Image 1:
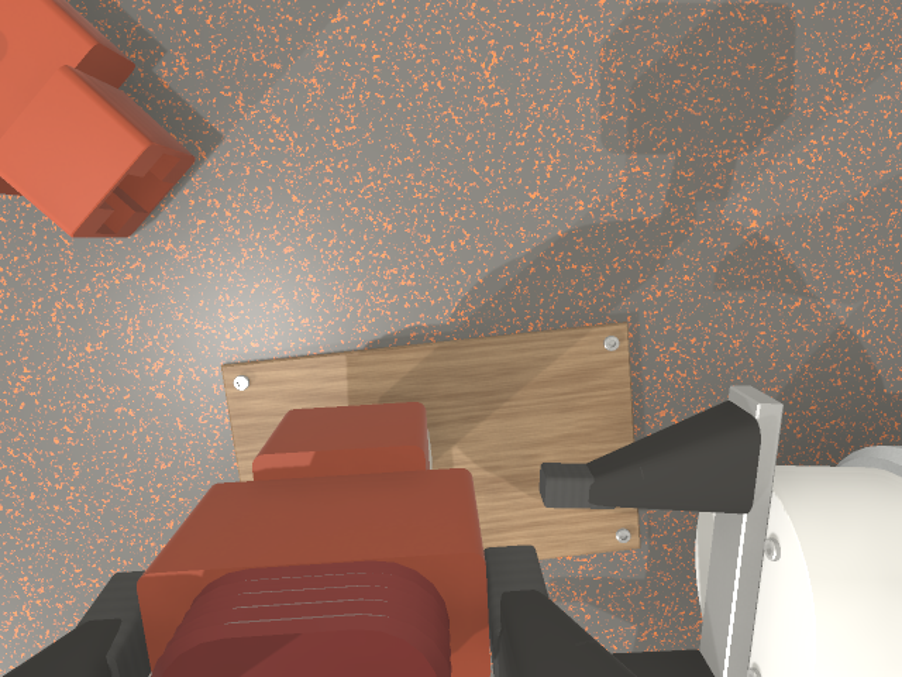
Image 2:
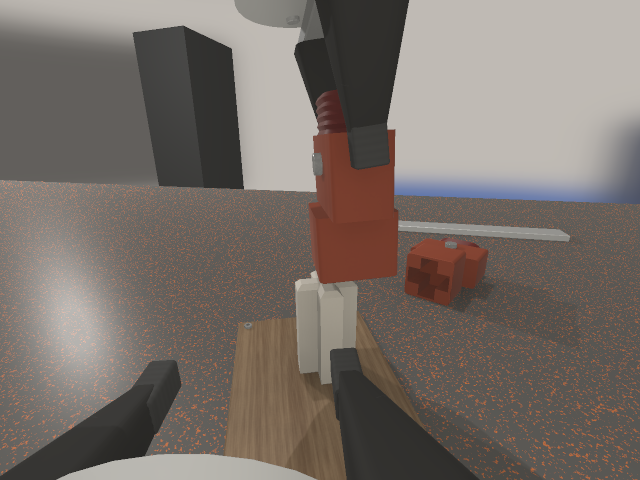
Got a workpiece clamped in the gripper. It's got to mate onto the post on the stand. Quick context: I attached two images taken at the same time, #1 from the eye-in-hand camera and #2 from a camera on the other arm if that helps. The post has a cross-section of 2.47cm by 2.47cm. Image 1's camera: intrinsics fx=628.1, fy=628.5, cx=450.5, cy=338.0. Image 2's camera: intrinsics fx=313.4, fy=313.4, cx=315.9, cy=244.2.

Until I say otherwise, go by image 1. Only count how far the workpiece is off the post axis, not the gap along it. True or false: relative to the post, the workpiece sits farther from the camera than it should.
False

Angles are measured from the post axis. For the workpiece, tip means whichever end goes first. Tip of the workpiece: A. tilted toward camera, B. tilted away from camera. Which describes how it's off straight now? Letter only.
A

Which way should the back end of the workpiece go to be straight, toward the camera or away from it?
Toward the camera, by 3°.

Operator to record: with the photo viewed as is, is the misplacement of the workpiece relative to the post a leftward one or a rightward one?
Leftward

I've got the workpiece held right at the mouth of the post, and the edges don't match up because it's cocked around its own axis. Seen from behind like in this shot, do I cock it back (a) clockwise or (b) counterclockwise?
b

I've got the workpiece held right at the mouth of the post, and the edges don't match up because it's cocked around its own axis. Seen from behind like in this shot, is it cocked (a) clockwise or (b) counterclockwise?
a
